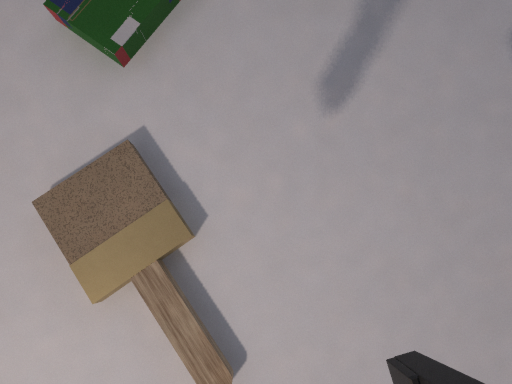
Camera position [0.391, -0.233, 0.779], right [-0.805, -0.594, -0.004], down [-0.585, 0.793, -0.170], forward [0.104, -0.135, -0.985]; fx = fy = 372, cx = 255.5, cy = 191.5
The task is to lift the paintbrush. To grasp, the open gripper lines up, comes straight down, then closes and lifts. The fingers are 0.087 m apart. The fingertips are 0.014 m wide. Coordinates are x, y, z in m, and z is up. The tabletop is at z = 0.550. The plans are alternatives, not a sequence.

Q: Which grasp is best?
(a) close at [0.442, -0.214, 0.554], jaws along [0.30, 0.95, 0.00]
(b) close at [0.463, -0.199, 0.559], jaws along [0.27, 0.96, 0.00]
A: (b)

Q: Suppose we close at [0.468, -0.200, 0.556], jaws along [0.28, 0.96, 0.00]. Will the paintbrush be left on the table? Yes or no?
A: No

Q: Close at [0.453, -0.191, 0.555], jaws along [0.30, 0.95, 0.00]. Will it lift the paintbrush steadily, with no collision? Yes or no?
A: Yes

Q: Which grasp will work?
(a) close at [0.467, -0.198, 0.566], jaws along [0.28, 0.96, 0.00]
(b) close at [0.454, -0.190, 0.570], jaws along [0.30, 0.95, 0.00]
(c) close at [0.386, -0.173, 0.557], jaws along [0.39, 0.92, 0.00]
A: (c)

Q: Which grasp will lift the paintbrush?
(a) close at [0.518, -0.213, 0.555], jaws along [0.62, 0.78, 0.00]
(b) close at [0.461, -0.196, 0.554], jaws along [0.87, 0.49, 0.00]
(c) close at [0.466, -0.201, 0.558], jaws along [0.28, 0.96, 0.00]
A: (c)

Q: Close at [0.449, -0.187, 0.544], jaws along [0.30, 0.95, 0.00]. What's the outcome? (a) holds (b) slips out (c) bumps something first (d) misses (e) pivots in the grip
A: c
